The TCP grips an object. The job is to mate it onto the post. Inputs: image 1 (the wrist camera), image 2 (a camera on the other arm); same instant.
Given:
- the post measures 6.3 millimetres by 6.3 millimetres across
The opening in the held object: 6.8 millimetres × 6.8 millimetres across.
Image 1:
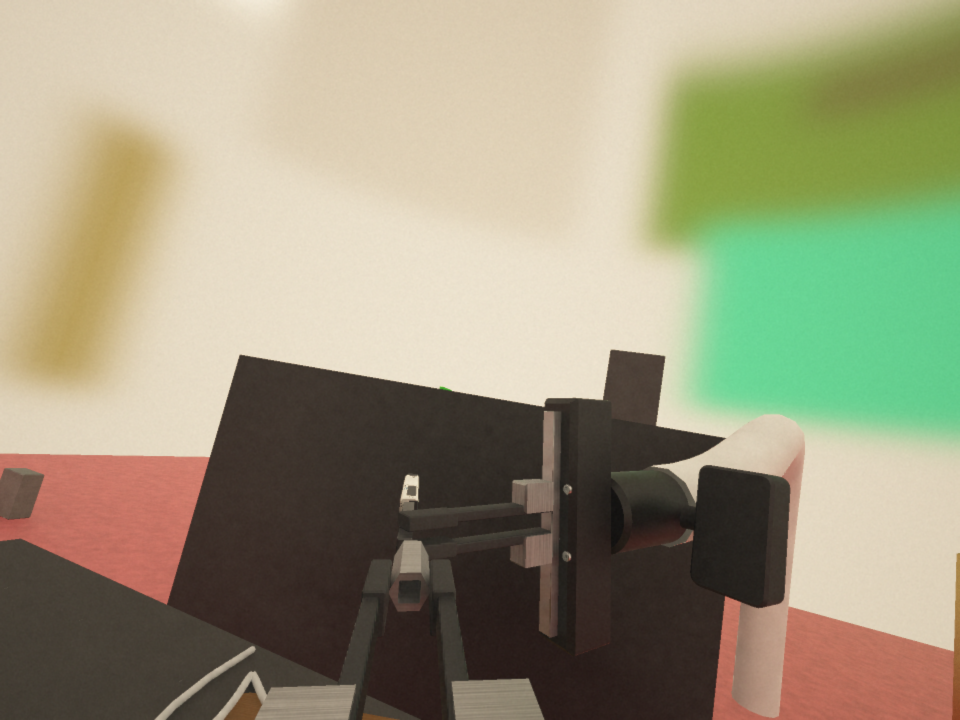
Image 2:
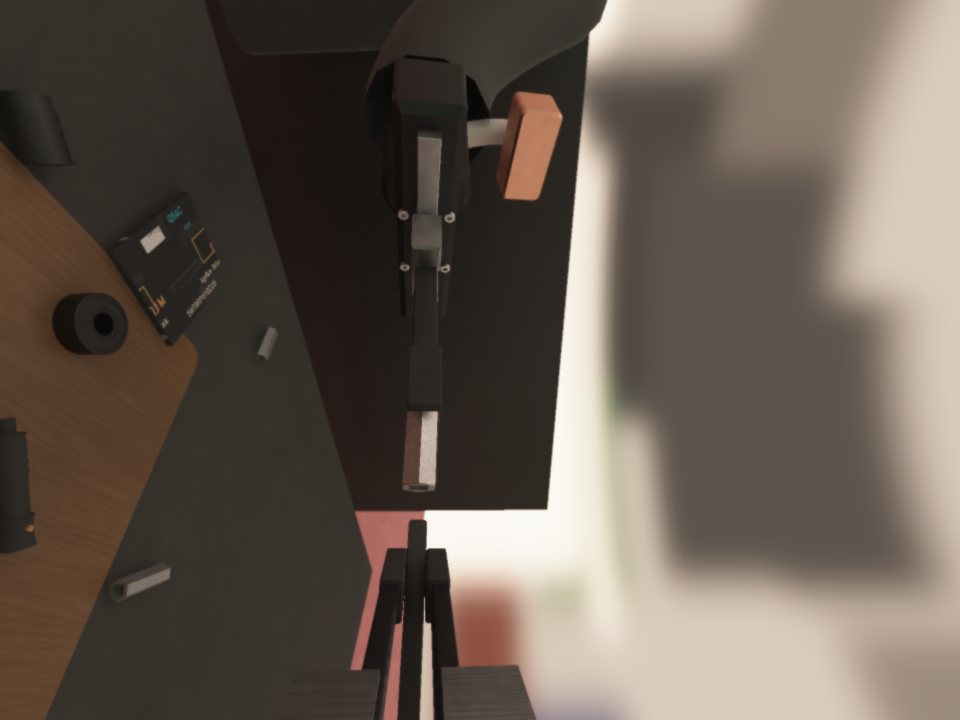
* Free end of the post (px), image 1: [404, 546]
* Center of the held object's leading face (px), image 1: [411, 555]
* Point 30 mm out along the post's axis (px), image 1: [401, 572]
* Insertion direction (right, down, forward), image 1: [-0.13, 0.12, 0.98]
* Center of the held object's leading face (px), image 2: [418, 487]
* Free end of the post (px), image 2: [418, 521]
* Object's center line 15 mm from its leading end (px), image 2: [420, 446]
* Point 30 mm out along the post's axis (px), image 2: [422, 437]
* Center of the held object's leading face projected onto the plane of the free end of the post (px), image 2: [417, 519]
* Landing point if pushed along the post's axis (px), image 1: [412, 547]
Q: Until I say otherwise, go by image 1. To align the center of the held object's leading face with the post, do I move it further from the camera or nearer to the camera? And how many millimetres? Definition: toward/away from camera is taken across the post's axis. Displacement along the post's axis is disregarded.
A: 0 mm
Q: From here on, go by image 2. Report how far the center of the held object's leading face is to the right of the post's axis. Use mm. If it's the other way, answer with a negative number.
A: 0
